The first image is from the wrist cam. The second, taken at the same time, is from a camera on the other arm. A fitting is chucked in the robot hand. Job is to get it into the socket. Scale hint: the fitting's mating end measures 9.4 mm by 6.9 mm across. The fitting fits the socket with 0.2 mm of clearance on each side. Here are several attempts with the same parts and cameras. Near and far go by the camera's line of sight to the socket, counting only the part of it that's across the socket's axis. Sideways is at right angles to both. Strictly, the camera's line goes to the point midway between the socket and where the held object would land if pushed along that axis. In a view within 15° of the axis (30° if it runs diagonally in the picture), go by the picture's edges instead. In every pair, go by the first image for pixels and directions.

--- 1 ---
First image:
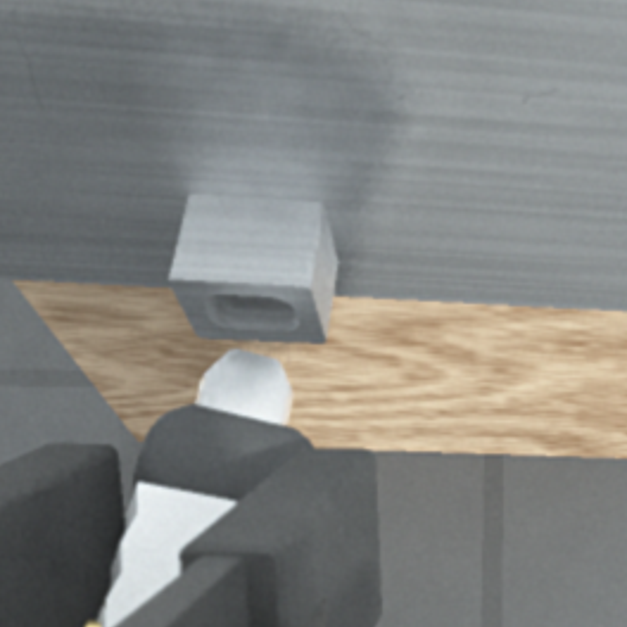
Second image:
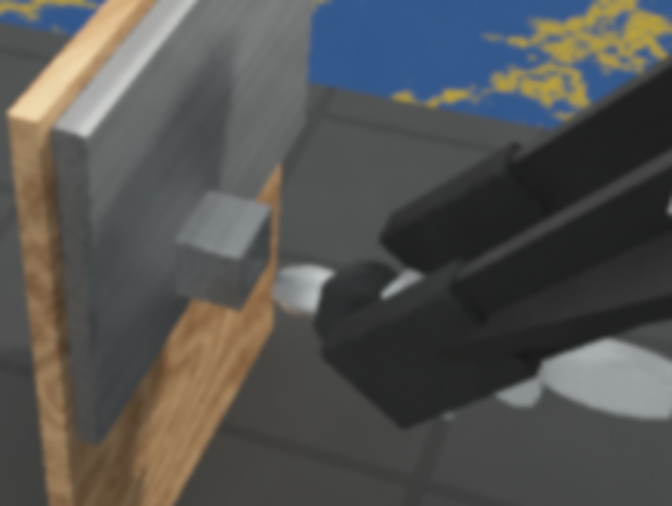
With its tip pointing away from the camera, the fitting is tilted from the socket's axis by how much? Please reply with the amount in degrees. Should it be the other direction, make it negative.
0
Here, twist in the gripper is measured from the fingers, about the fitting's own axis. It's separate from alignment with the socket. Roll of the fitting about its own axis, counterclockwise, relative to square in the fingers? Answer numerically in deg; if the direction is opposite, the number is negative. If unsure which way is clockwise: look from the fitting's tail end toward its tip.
-30
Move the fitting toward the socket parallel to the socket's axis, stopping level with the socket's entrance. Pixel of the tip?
(259, 331)

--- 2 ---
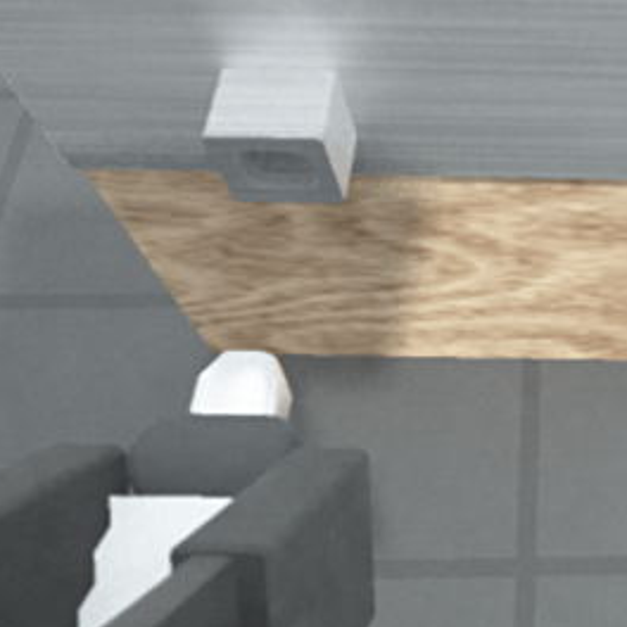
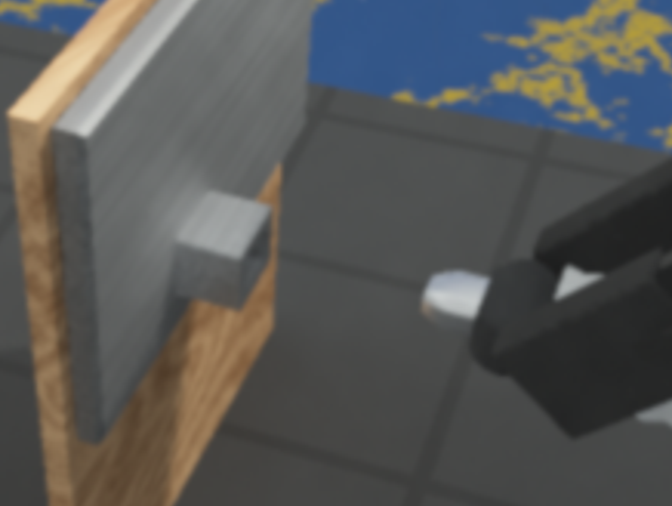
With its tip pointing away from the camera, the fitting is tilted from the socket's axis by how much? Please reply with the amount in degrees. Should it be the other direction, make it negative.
0
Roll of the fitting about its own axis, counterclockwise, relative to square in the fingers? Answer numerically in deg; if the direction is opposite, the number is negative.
0
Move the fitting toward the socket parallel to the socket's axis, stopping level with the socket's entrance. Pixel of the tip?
(293, 170)
